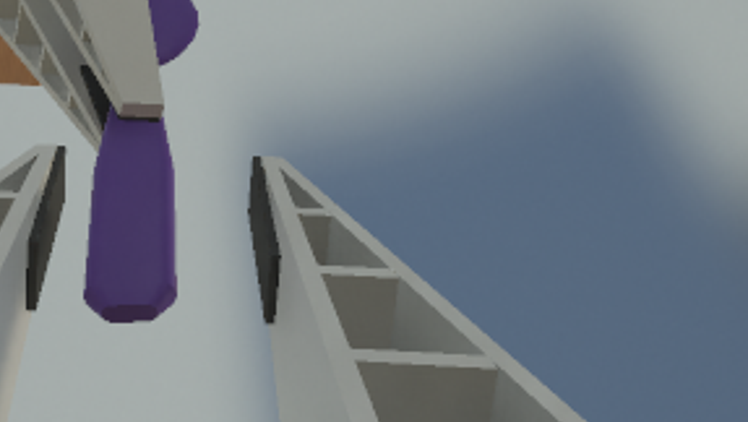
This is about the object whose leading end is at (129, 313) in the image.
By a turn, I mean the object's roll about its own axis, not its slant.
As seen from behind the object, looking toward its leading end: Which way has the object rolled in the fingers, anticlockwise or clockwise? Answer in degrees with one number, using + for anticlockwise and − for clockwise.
-15
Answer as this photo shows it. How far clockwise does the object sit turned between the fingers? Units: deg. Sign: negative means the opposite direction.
-15
